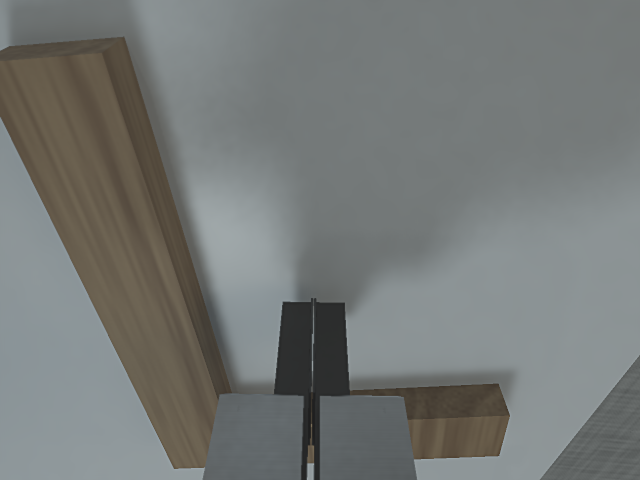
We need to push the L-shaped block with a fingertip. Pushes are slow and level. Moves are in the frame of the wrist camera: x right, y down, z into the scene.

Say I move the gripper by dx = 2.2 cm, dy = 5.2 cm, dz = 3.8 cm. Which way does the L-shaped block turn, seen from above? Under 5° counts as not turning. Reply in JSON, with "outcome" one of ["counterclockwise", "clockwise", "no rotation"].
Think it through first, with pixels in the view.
The push goes from (313, 325) to (374, 449).
In the view, it goes mostly down.
The center of mass is at (249, 363). Projected to the push's height, it's at (248, 368).
The push's line passes right of the center of mass.
Pushing down, right of the center of mass, turns it clockwise.
Answer: {"outcome": "clockwise"}
